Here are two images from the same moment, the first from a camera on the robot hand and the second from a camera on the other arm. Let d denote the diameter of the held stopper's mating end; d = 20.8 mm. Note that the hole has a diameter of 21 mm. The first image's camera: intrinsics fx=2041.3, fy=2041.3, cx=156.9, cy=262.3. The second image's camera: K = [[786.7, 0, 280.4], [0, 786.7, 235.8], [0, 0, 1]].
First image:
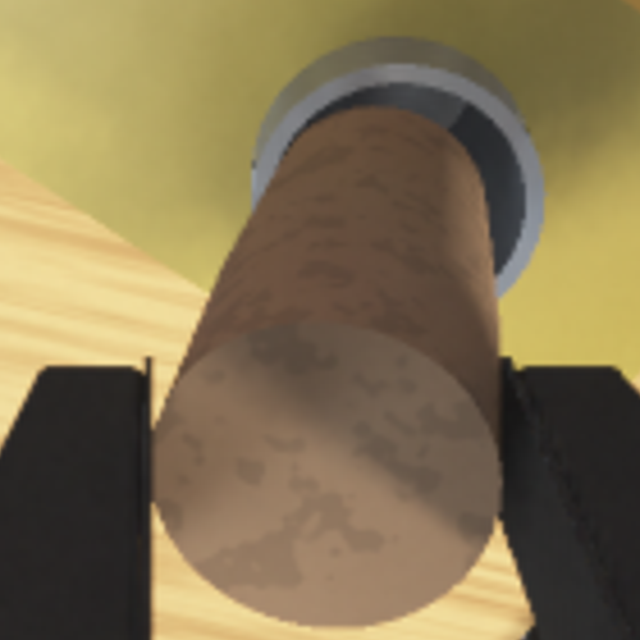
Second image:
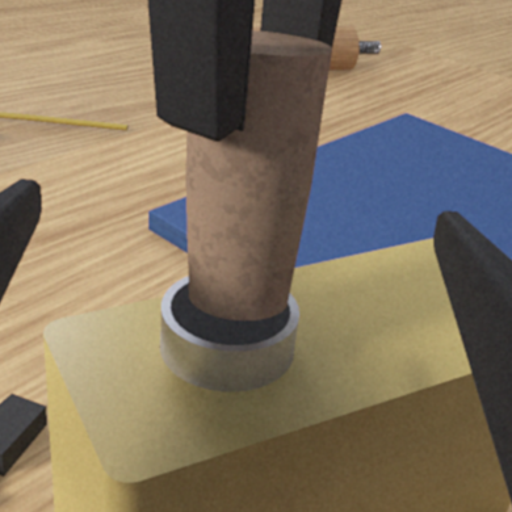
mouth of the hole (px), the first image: (397, 205)
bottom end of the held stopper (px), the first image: (377, 206)
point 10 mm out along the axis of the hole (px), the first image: (404, 248)
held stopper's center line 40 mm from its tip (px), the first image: (329, 449)
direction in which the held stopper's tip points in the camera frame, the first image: [0.17, -0.41, 0.89]
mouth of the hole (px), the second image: (230, 307)
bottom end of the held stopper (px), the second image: (238, 296)
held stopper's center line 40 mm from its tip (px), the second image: (258, 67)
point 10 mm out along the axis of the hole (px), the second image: (235, 259)
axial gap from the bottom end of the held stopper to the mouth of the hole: 1.6 mm
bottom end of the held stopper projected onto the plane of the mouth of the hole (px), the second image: (238, 303)
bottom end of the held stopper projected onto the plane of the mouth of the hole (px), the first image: (376, 200)

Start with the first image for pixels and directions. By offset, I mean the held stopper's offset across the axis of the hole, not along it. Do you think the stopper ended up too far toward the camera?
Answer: Yes

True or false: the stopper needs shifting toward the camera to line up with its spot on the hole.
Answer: False

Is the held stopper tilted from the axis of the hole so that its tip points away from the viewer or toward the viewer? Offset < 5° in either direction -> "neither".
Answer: neither

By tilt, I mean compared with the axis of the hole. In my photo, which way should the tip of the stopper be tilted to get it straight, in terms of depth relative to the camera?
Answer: Away from the camera

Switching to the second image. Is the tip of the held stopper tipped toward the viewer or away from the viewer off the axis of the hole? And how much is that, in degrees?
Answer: toward, 8°

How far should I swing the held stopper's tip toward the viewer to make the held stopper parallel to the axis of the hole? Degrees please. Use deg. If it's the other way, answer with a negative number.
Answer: -8
